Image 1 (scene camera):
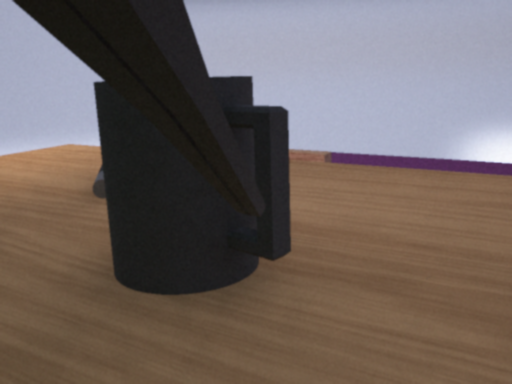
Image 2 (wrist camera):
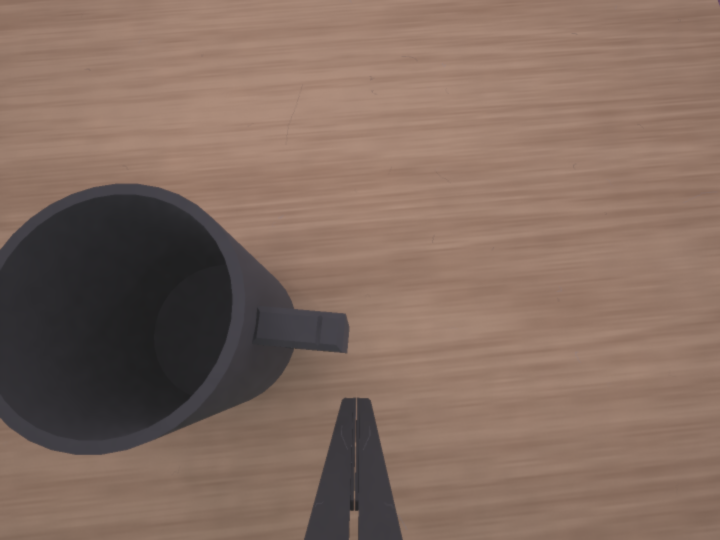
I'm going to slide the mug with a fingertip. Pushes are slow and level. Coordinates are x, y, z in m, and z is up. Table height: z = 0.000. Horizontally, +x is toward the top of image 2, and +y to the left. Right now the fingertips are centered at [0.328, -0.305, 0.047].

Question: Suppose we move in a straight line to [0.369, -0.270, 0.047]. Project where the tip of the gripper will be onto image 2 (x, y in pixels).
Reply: [271, 295]

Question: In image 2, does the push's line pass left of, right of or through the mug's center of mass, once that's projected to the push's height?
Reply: Right of it

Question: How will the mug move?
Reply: It slides, and turns counterclockwise by about 15° (seen from above).
